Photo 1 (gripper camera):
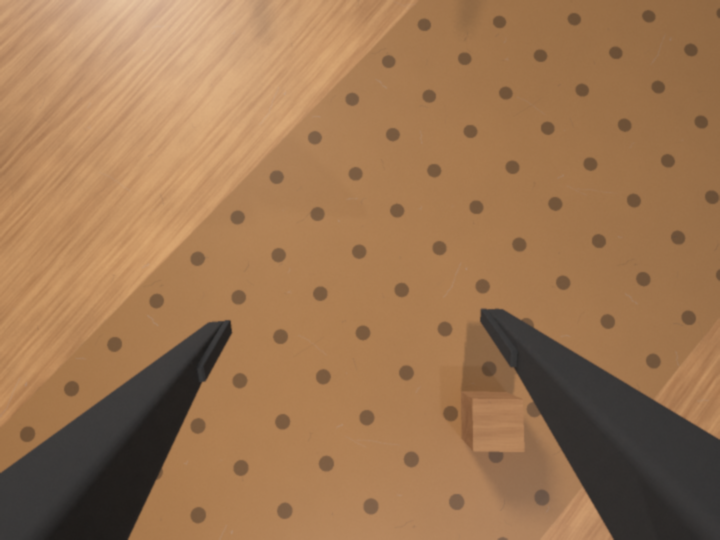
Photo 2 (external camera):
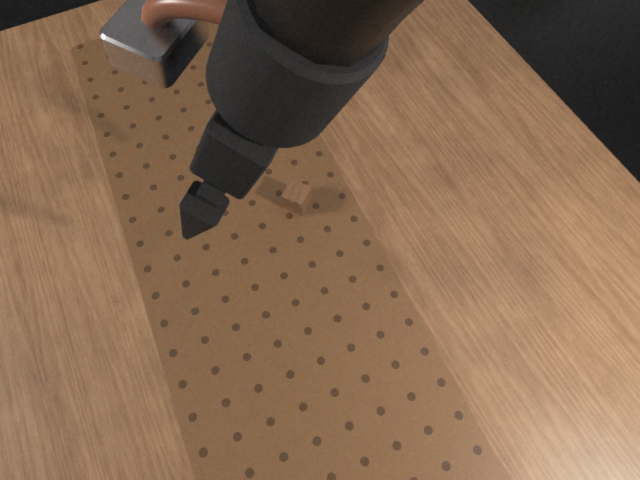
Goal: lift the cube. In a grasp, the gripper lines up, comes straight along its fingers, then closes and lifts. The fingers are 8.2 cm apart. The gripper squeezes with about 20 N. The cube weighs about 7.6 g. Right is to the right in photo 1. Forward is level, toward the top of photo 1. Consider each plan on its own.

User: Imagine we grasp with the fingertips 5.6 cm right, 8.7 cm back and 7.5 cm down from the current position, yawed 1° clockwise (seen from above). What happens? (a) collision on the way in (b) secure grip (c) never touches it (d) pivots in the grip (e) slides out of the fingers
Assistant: c

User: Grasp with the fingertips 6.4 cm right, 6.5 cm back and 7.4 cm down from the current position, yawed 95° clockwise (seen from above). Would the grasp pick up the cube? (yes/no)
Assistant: yes

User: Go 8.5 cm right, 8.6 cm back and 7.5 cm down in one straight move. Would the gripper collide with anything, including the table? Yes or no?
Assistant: No

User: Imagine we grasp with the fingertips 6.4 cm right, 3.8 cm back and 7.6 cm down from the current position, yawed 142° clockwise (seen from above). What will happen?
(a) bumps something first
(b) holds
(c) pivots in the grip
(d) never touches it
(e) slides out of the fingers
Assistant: e
